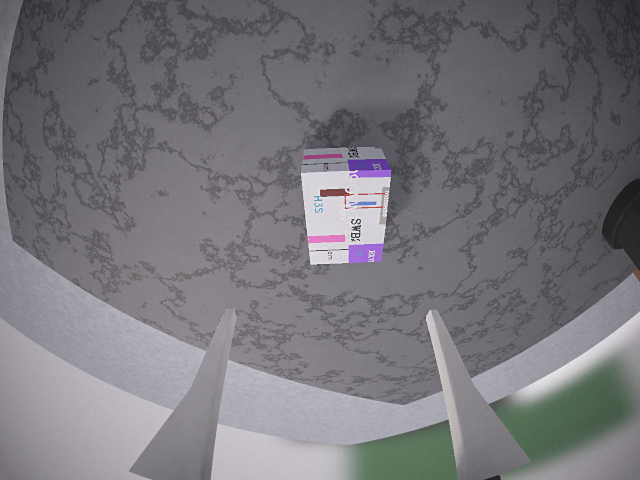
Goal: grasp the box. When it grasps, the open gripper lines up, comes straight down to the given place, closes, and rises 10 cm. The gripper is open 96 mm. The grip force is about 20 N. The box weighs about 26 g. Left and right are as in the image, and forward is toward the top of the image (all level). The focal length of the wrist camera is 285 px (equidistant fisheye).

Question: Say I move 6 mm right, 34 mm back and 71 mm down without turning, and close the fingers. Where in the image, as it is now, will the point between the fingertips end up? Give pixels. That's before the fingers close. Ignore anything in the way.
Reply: (336, 260)

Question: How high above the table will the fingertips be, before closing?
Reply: 18 mm

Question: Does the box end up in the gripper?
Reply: No

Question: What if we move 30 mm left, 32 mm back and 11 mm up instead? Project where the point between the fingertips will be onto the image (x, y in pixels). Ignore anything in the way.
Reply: (277, 362)

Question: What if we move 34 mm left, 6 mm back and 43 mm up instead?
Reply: (254, 403)
